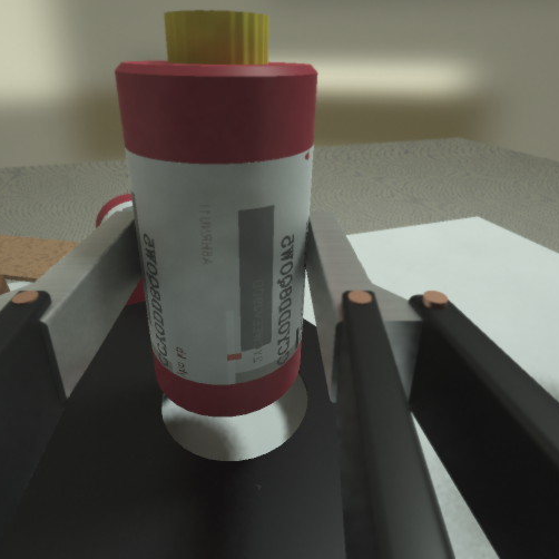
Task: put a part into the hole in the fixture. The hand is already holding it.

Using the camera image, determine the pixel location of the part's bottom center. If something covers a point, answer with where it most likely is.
(229,359)
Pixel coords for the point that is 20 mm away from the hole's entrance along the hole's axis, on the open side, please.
(234,357)
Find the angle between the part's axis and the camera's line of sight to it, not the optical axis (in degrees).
47°
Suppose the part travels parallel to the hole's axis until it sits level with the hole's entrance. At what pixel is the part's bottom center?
(231,415)
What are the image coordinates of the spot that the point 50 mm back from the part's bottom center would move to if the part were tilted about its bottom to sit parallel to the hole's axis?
(224,246)
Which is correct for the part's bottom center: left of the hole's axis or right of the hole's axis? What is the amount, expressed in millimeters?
left, 2.2 mm
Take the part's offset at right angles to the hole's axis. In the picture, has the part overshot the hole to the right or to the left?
It has overshot to the left.
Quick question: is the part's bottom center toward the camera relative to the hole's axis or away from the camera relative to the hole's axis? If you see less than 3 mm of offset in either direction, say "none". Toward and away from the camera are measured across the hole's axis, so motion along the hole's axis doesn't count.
toward
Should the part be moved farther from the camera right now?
Yes
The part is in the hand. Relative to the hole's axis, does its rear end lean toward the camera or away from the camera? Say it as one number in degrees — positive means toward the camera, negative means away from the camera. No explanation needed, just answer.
1
